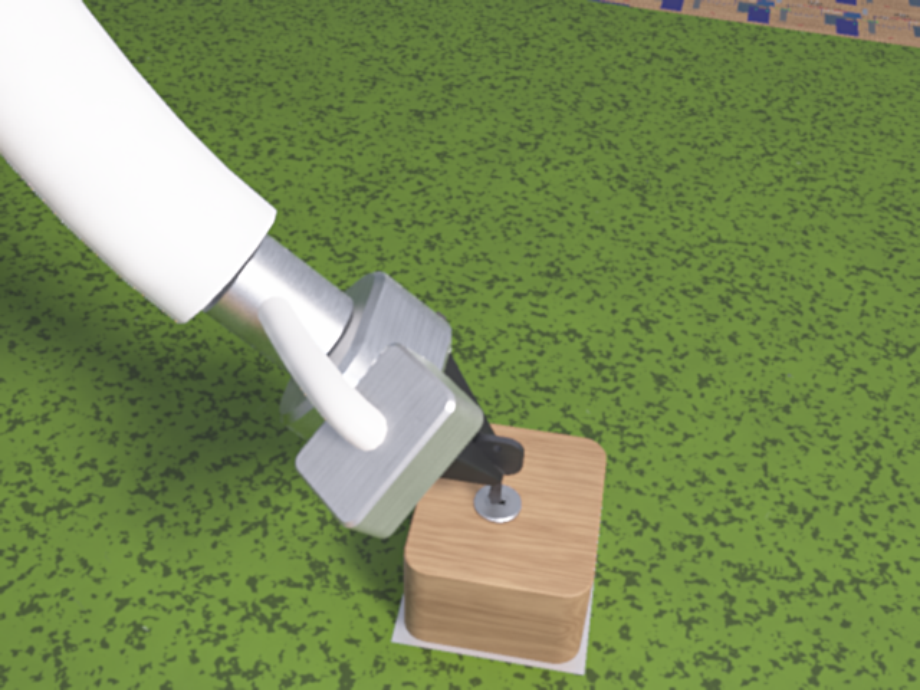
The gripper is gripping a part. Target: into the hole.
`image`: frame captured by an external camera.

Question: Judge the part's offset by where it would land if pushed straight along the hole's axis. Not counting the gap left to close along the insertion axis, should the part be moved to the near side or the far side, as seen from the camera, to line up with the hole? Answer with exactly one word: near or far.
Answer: far
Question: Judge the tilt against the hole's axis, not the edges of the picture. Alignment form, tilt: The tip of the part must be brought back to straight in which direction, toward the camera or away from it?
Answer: The tip must be brought back 6° toward the camera.
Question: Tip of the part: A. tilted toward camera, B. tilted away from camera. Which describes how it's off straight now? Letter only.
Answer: B
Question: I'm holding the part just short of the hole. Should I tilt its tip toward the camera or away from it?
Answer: Toward the camera.
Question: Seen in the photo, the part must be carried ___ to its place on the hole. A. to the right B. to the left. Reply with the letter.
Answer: A
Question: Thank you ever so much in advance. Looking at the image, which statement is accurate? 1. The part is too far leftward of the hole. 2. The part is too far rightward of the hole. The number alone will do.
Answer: 1
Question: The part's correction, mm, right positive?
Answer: 1.9 mm
